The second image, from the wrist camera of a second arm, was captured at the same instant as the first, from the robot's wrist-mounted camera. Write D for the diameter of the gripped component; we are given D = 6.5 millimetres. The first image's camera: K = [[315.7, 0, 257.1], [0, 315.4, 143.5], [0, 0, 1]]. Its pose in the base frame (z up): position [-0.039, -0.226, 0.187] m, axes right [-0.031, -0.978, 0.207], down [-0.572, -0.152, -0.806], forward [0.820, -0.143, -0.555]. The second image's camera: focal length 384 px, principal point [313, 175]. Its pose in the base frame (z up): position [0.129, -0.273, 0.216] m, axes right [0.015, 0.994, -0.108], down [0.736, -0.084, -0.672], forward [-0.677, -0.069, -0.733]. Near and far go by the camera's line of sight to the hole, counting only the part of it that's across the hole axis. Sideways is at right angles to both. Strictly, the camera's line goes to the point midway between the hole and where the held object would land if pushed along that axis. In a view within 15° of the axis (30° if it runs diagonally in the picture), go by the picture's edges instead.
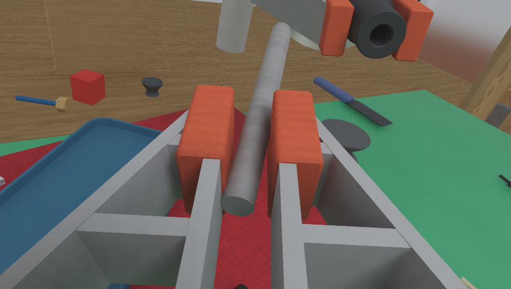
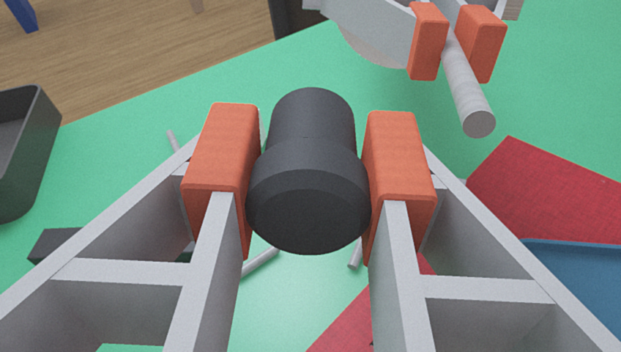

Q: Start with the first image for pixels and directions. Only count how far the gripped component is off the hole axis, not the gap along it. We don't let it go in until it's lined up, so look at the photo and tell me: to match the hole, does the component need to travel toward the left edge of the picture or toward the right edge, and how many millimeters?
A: Toward the right edge, 28.0 mm

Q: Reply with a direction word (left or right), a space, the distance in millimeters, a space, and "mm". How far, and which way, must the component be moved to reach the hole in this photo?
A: right 28.0 mm

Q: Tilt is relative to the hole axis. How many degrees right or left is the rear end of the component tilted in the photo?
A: 12° left.

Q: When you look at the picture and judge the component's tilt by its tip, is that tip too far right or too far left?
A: The tip is too far right.

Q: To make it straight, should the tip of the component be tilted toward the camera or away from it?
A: The tip should be tilted 2° away from the camera.

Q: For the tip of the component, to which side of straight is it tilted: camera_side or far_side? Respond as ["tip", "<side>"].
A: ["tip", "camera_side"]

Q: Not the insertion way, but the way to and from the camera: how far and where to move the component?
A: 19.9 mm farther from the camera

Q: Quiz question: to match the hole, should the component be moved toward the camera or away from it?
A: Away from it
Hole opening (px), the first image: [381, 35]
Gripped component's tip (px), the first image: [281, 32]
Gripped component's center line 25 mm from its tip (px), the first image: [271, 73]
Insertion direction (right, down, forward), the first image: [0.02, -0.62, 0.79]
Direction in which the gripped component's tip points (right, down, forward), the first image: [0.17, -0.71, 0.68]
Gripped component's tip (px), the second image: [479, 124]
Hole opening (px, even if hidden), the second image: [312, 122]
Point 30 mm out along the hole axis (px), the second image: [316, 53]
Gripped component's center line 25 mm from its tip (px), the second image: [461, 80]
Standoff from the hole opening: 2.3 mm
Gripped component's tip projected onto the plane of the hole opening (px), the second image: [482, 131]
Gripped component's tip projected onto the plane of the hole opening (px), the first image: [281, 29]
